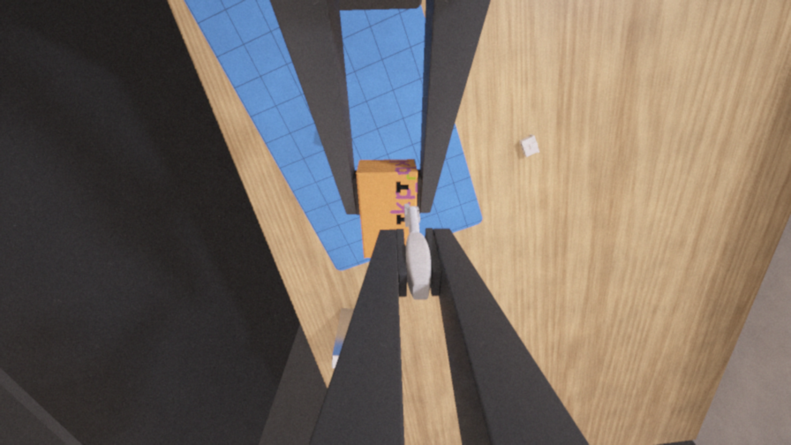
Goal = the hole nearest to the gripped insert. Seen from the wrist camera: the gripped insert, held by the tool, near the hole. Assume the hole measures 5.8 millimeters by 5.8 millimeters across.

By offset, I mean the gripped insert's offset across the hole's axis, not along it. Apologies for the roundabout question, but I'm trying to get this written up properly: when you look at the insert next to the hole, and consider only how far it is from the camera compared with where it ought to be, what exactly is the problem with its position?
It's too close to the camera
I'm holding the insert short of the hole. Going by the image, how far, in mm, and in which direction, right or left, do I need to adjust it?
2.7 mm, left
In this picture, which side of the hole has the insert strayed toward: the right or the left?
It has strayed toward the right.
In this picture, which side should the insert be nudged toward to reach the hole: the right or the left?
It should be nudged toward the left.
